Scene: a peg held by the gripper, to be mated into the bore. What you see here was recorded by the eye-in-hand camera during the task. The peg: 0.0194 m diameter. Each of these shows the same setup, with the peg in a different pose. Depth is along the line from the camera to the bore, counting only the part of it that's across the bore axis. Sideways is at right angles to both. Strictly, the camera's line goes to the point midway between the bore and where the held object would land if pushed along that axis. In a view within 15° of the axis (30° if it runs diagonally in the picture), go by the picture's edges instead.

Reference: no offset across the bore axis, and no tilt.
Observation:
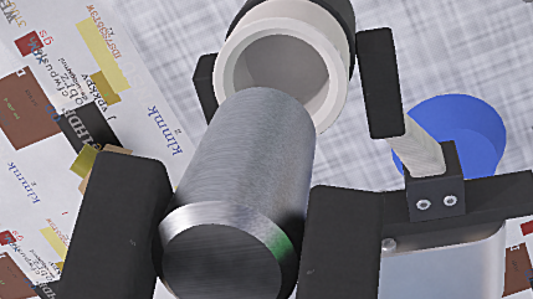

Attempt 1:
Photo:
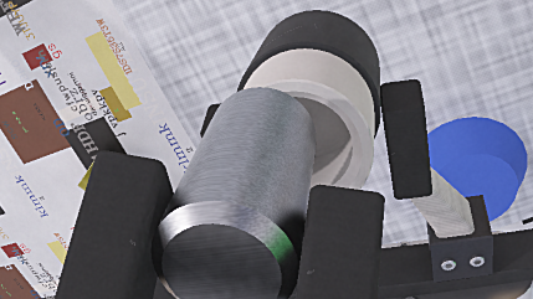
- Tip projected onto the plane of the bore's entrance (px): (270, 117)
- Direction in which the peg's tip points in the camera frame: [0.01, -0.34, 0.94]

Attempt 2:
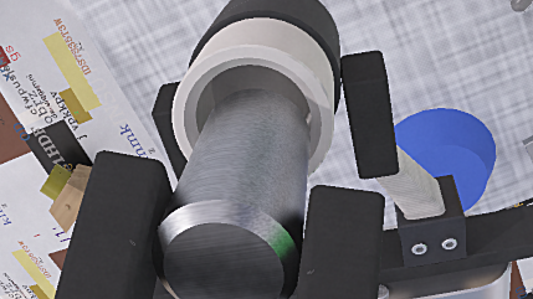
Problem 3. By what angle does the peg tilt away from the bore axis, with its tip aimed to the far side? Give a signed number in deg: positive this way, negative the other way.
0
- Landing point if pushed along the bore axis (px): (258, 132)
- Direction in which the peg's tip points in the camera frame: [-0.02, -0.33, 0.94]

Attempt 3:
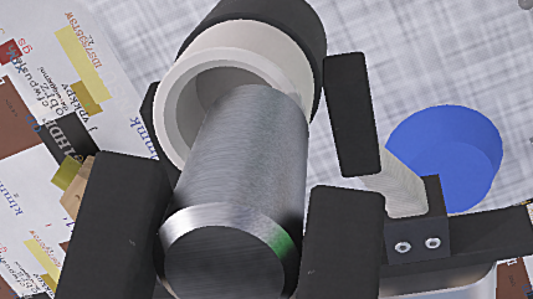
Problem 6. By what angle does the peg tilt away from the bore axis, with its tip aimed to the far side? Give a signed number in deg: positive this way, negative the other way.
0
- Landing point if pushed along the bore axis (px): (259, 121)
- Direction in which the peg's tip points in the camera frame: [-0.03, -0.36, 0.93]

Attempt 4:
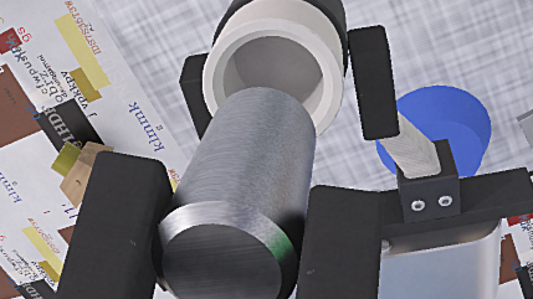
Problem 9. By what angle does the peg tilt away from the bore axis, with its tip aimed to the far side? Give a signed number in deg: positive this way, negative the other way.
0
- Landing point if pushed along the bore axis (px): (273, 92)
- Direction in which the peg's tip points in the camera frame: [0.01, -0.34, 0.94]

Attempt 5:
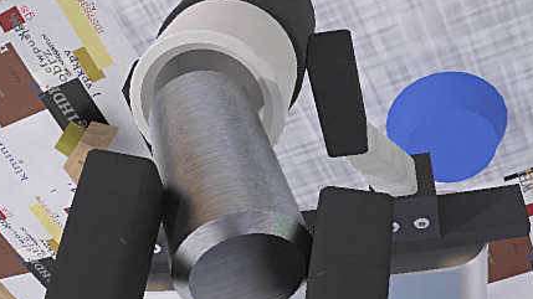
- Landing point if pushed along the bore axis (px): (205, 105)
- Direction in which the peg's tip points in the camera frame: [-0.33, -0.45, 0.83]

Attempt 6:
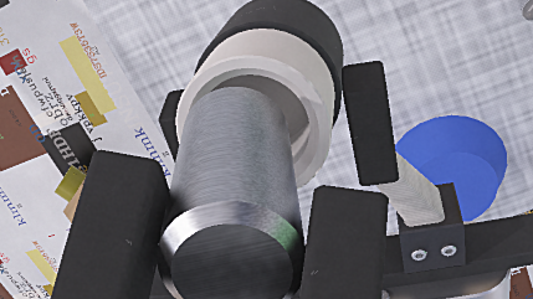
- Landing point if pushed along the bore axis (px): (240, 122)
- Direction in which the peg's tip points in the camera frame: [-0.14, -0.34, 0.93]

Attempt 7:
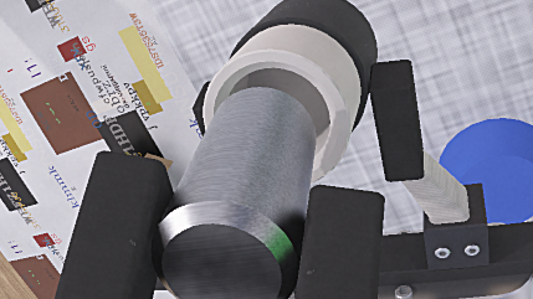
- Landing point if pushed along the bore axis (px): (276, 112)
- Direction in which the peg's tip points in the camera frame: [0.01, -0.34, 0.94]
